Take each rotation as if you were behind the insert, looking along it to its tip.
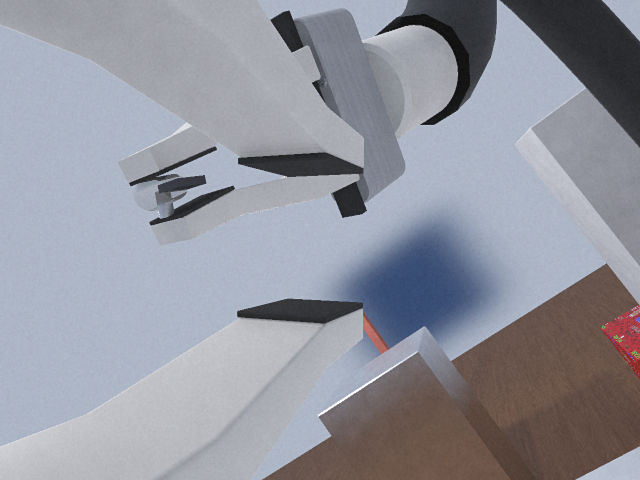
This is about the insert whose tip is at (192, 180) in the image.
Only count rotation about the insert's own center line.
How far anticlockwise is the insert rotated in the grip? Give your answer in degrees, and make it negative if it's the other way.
16
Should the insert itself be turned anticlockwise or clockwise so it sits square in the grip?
Clockwise
